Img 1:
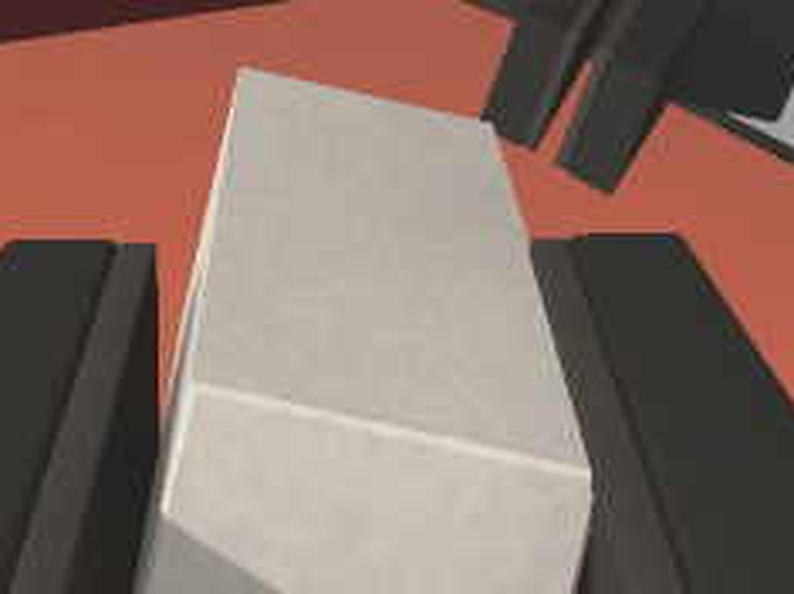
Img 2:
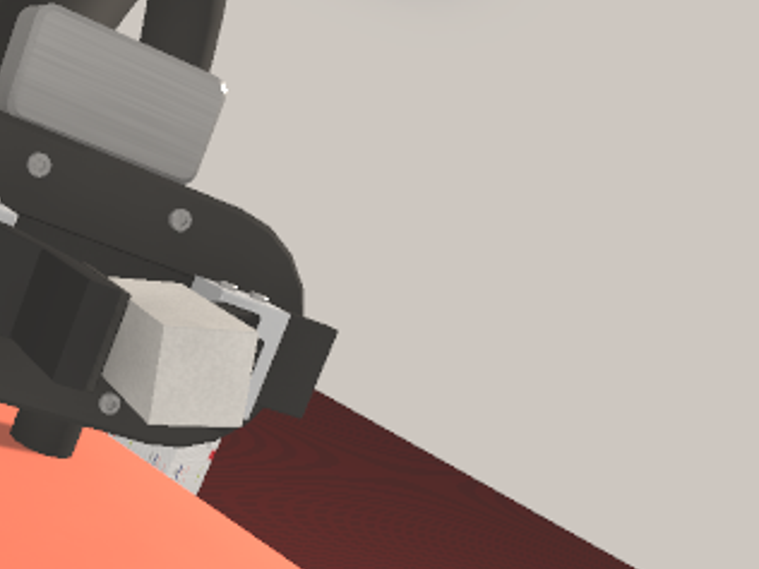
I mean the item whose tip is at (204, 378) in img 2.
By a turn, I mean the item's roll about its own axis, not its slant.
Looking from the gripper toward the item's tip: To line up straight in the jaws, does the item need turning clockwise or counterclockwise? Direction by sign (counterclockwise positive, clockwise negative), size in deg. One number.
13.7

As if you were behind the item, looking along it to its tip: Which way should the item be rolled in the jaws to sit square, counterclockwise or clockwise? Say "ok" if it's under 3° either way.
Counterclockwise

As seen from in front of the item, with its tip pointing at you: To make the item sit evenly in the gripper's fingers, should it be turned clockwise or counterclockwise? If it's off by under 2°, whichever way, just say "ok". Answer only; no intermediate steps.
Clockwise
